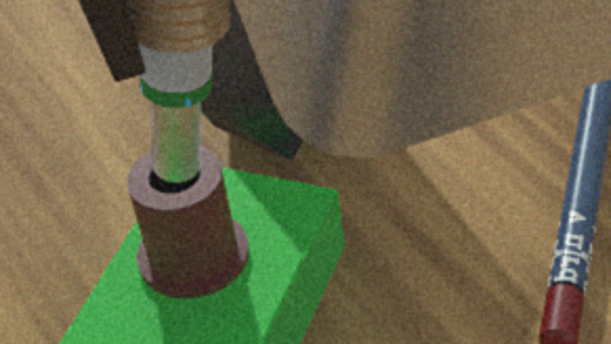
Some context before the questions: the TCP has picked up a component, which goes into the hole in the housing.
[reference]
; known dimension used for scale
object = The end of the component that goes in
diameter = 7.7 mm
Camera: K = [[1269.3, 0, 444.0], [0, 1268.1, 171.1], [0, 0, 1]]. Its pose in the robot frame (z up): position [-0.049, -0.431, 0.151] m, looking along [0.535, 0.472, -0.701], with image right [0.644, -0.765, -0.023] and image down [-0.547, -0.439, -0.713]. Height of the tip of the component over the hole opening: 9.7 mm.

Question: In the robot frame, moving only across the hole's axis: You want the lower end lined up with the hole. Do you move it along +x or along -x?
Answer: +x
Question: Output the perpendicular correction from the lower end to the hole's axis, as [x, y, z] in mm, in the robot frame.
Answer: [3.8, 7.4, 0.0]
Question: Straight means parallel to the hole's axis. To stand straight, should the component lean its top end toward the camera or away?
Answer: away
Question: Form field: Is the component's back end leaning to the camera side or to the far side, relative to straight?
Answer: The back end leans 4° to the camera side.
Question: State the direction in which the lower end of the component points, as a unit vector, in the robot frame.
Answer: [-0.09, 0.14, -0.99]
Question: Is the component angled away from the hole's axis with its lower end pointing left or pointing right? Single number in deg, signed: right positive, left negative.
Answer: -9
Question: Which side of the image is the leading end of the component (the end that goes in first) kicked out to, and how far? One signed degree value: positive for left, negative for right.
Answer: 9°
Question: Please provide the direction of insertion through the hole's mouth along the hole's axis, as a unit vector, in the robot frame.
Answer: [0.00, 0.00, -1.00]
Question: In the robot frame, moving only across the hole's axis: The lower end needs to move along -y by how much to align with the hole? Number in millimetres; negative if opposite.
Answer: -7.4
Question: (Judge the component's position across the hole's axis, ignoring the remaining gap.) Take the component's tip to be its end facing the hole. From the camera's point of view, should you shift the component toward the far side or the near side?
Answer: The far side
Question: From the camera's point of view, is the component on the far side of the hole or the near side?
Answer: The near side
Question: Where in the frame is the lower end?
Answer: (176, 166)
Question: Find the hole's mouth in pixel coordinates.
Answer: (174, 175)
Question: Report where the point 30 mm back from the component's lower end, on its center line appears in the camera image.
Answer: (175, 27)
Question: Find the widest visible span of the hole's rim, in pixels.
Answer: 49 px
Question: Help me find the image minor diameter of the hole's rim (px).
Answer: 32 px
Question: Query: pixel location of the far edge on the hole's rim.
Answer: (170, 159)
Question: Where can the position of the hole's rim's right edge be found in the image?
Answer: (198, 169)
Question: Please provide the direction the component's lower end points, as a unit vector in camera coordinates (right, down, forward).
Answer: [-0.14, 0.69, 0.71]
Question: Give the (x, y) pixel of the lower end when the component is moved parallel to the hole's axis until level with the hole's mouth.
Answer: (186, 206)
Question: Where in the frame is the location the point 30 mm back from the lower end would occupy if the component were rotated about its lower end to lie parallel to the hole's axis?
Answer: (142, 23)
